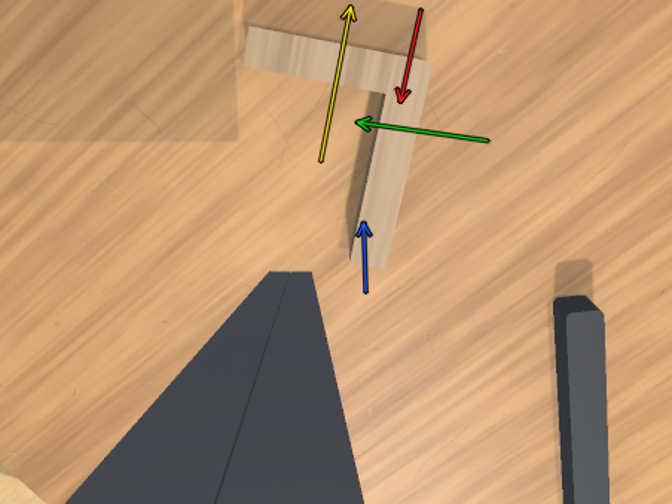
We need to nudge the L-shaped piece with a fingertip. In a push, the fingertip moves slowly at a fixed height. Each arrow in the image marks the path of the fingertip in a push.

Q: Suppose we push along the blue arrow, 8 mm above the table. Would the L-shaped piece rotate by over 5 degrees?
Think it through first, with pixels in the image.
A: The push goes from [365, 292] to [363, 223].
In the image, it goes mostly up.
The center of mass is at [361, 123].
The push's line passes through the center of mass.
Pushing up, through the center of mass, slides it with almost no turn.
Answer: No.
